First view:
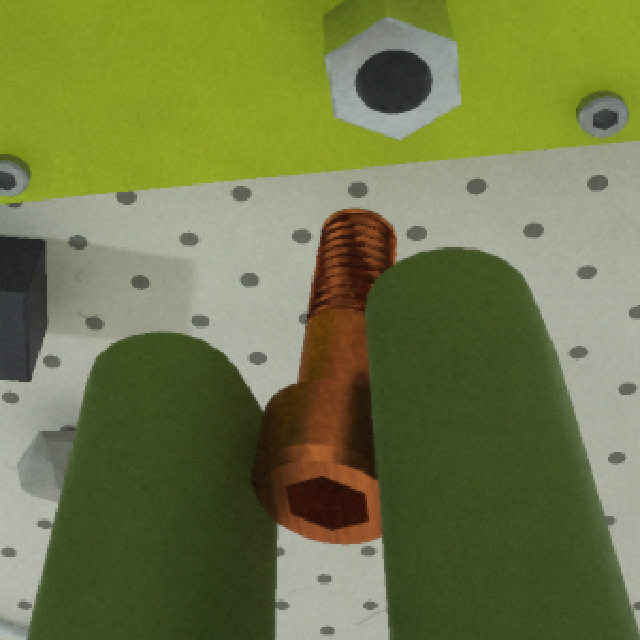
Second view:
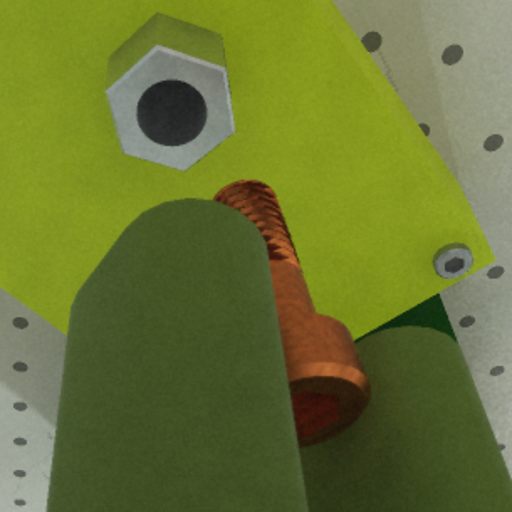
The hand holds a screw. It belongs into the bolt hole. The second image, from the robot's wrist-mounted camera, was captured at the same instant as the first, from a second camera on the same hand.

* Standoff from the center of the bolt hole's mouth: 19.3 mm
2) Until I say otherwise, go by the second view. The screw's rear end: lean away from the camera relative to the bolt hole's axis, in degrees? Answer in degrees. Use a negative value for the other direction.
5
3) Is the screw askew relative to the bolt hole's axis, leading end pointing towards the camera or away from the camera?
Towards
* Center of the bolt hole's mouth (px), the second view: (171, 114)
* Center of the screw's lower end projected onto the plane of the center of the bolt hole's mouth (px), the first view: (350, 123)
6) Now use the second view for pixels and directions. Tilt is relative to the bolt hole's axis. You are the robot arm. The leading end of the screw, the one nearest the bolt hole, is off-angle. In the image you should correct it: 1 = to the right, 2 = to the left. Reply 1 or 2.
1
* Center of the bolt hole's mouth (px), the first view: (393, 82)
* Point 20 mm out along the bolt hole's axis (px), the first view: (411, 194)
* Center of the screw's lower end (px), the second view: (242, 206)
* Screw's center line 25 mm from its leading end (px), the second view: (294, 381)
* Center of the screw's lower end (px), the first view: (358, 234)
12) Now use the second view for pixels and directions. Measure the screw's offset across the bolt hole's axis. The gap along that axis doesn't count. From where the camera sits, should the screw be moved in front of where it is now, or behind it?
in front
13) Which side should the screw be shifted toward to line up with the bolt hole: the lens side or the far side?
the lens side
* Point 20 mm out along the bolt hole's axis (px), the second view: (173, 203)
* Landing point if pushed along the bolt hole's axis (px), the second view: (231, 120)
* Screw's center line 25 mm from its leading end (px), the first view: (332, 459)
